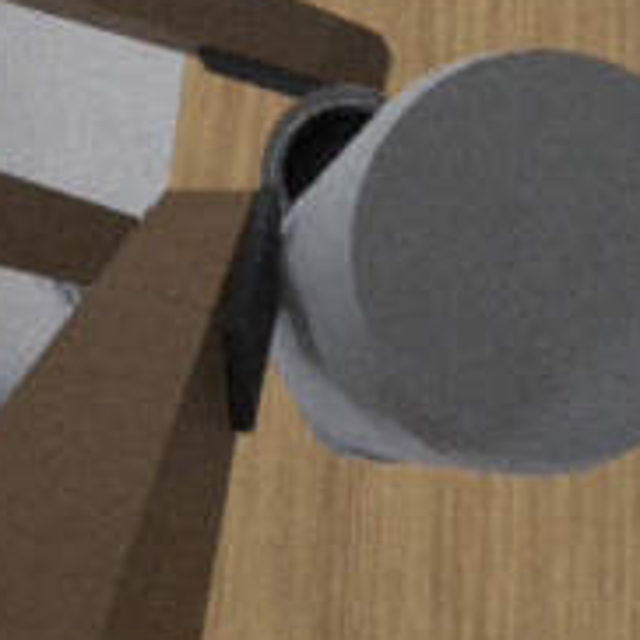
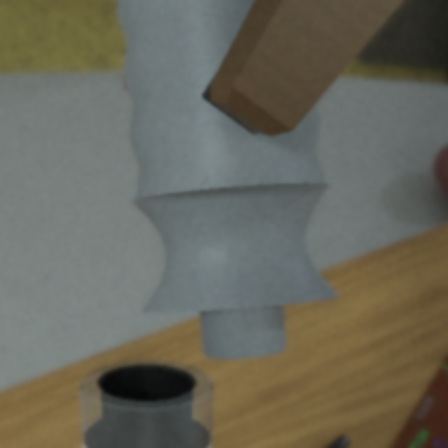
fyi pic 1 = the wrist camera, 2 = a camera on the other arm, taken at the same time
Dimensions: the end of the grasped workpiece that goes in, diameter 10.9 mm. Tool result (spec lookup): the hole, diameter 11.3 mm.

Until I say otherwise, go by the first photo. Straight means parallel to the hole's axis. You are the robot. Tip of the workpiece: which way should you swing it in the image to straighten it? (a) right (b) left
a
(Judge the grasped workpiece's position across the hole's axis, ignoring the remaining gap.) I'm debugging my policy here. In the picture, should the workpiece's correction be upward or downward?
Upward
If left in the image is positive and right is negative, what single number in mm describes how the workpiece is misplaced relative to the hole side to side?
-3 mm
